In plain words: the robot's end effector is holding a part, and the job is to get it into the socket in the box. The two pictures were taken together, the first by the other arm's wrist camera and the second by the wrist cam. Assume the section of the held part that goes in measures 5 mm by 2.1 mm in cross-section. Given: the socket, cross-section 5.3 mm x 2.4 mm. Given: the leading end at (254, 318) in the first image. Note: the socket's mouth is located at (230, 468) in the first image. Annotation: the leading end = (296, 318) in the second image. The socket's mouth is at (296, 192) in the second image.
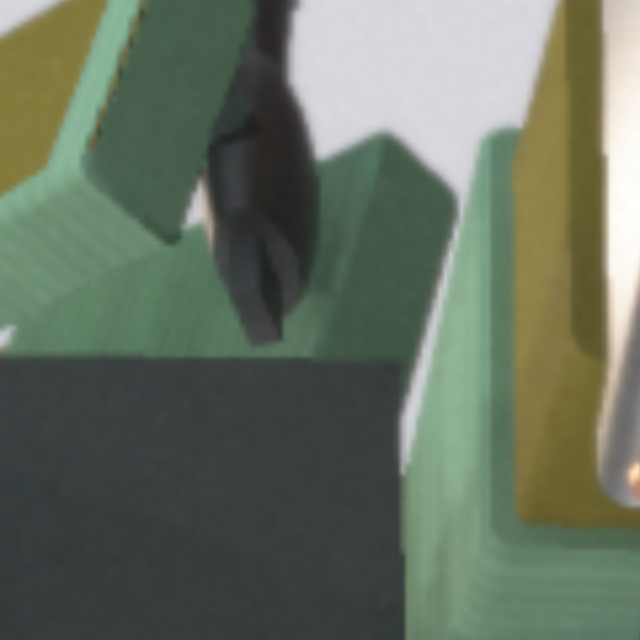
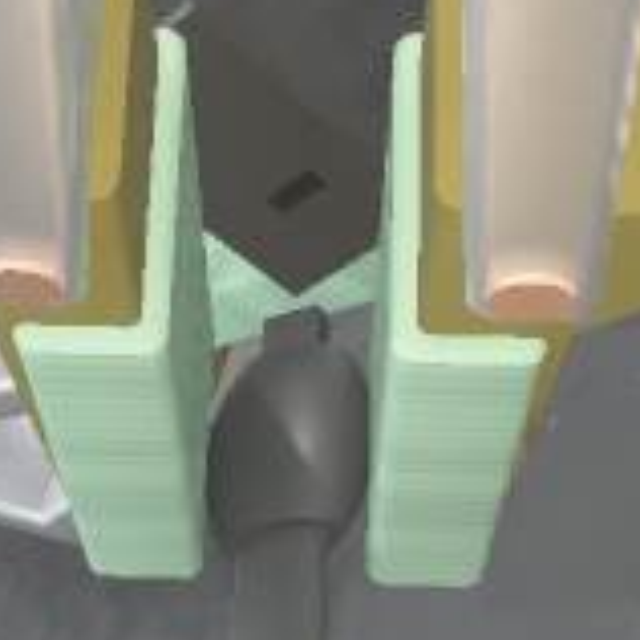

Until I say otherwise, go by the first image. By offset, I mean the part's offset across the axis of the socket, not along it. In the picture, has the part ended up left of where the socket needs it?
No
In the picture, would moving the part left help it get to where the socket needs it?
Yes
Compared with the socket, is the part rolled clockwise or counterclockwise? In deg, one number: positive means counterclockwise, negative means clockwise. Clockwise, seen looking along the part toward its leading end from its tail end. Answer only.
-19
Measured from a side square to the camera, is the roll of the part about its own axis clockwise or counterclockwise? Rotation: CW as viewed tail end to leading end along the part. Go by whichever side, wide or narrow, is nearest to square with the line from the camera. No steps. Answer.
clockwise
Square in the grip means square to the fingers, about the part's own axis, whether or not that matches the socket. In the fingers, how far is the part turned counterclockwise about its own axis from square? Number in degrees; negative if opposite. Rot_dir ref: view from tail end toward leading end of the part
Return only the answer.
25
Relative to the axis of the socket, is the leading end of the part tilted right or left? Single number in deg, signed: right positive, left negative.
0
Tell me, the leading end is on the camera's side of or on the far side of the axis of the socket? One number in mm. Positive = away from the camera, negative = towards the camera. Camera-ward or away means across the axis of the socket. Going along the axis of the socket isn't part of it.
-0.2
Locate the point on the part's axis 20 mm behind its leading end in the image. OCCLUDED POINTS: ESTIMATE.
(262, 126)
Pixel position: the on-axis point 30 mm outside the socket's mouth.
(245, 160)
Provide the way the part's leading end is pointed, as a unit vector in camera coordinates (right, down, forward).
[-0.06, 0.78, -0.62]
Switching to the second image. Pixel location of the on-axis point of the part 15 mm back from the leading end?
(287, 465)
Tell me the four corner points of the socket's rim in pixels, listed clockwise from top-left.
(264, 199), (309, 169), (328, 185), (283, 214)
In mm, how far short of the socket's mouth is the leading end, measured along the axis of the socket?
13.6 mm
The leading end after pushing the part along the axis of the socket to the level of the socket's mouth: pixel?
(304, 200)
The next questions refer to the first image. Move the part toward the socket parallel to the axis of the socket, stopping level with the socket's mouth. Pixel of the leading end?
(248, 467)
